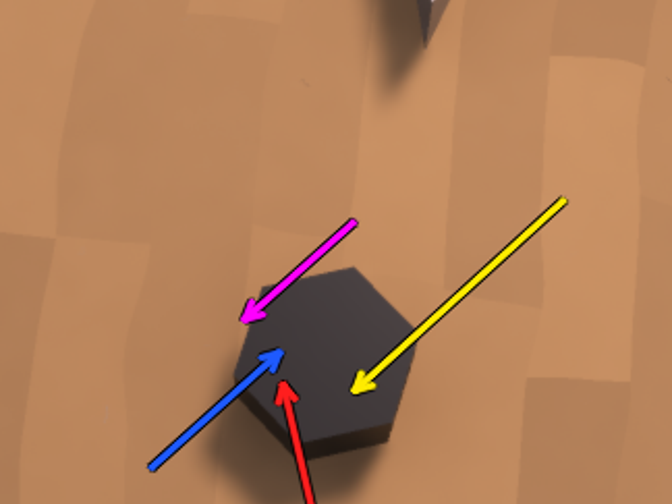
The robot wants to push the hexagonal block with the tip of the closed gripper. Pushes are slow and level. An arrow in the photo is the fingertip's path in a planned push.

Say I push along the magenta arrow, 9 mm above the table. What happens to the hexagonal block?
It slides, and turns counterclockwise by about 25° (seen from above).
